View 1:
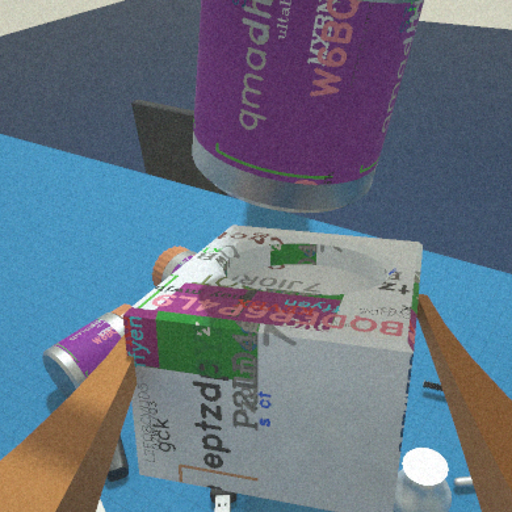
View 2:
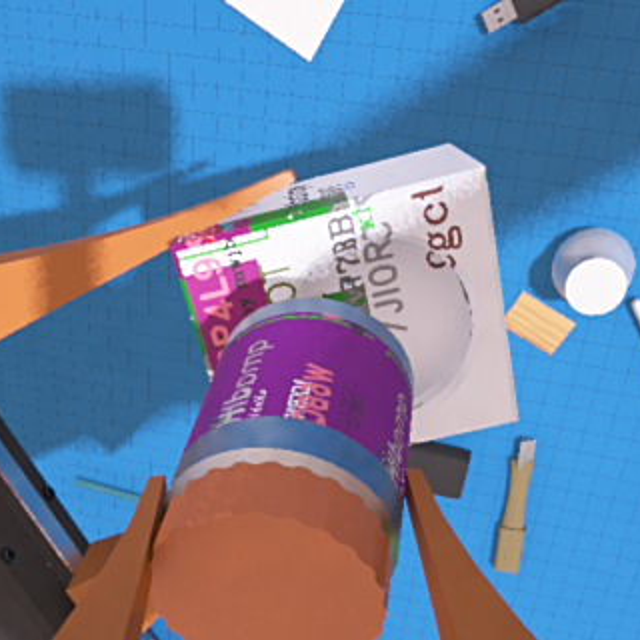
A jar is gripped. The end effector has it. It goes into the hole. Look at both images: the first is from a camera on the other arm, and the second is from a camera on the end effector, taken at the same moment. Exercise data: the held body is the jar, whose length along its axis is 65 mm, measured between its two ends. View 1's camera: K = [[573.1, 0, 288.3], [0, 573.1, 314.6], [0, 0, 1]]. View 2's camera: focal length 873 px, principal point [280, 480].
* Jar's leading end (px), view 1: [282, 169]
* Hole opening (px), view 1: [305, 261]
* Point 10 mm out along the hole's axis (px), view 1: [306, 227]
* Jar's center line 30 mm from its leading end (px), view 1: [305, 37]
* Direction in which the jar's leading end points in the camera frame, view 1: [-0.16, 0.75, 0.64]
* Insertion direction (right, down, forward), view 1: [-0.02, 0.91, 0.42]
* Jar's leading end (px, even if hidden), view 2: [316, 379]
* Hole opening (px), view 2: [380, 334]
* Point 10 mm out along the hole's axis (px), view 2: [384, 347]
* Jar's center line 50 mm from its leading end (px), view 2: [279, 537]
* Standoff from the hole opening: 28.6 mm
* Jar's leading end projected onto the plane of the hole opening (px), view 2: [311, 338]
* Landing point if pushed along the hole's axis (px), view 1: [280, 280]
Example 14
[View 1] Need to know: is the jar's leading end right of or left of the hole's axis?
Left
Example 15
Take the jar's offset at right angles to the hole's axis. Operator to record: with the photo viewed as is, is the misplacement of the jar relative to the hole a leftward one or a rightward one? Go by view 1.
Leftward
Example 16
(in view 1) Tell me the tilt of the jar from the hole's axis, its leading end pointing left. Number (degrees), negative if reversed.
8
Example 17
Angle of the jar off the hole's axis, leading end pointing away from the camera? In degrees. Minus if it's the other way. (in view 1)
16
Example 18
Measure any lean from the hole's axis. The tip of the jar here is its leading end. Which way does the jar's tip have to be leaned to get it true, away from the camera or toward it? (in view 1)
Toward
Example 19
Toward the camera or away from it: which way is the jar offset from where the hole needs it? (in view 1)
Toward
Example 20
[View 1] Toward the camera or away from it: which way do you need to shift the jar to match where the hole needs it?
Away
